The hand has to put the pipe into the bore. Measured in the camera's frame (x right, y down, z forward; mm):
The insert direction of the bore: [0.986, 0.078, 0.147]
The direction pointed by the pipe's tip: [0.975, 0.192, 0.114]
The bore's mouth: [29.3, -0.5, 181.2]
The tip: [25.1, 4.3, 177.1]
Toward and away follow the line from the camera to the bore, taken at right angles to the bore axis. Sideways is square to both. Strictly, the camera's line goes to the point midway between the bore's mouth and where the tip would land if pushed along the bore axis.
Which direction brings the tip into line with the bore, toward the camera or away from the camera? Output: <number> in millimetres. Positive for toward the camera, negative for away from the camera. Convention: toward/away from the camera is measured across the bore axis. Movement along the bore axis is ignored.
-4

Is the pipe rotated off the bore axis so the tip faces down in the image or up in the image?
down

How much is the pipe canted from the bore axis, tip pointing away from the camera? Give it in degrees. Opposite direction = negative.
-2

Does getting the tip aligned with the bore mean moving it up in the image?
yes
